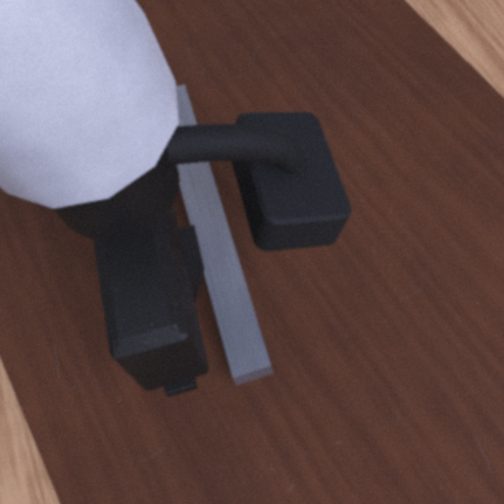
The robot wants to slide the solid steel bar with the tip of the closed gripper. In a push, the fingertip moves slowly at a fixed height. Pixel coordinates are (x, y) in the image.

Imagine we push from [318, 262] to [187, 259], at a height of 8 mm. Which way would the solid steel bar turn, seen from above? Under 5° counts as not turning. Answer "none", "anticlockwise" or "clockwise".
clockwise
